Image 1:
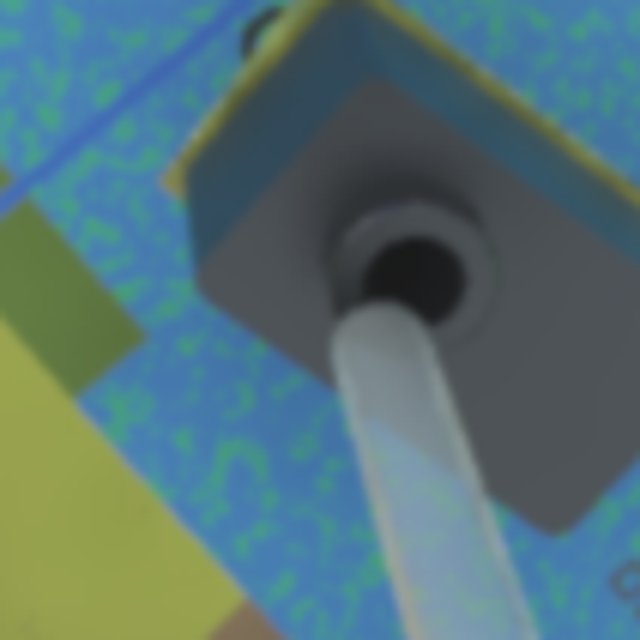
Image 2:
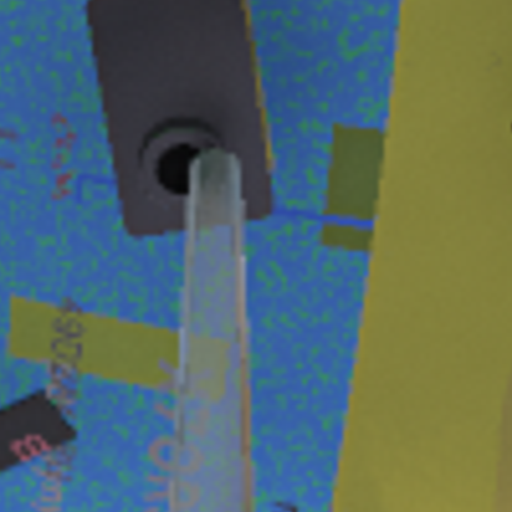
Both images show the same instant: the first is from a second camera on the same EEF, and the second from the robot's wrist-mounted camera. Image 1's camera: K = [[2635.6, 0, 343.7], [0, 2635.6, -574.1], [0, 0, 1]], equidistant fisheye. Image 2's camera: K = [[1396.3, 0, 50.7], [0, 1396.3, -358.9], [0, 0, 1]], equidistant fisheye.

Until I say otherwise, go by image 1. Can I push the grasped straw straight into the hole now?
Not yet. Move the grasped straw 5.6 mm right and 4.1 mm closer to the camera. Then guide it straight in.
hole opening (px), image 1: (414, 283)
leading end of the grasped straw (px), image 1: (380, 348)
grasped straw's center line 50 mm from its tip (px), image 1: (448, 563)
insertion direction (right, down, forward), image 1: [-0.10, -0.09, 0.99]
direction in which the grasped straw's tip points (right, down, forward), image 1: [-0.11, -0.07, 0.99]
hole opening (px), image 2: (182, 169)
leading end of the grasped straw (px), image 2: (215, 172)
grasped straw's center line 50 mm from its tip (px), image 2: (214, 269)
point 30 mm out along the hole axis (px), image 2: (181, 222)
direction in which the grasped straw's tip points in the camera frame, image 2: [0.11, 0.02, 0.99]
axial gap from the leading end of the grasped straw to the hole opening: 5.2 mm
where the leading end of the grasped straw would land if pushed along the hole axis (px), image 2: (214, 164)
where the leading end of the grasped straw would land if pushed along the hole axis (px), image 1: (374, 329)
